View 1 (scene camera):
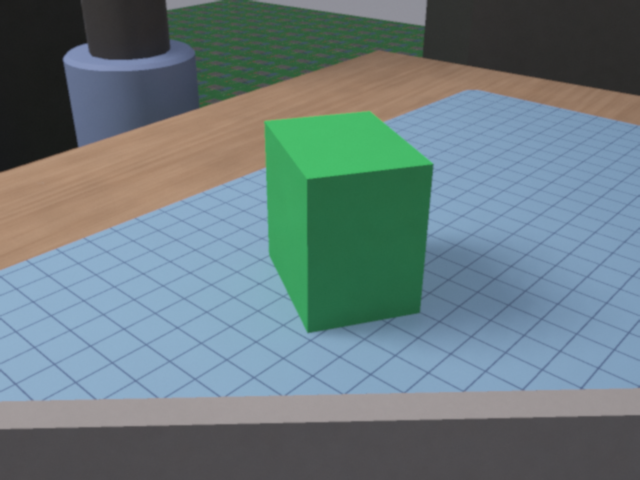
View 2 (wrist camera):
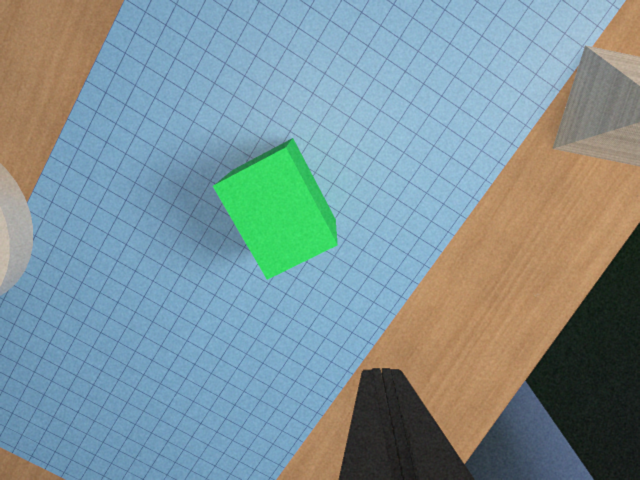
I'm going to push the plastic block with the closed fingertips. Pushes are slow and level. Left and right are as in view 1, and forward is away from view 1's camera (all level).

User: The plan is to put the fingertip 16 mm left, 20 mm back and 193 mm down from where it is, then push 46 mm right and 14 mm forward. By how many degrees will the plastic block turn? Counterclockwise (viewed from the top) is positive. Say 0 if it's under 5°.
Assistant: 0
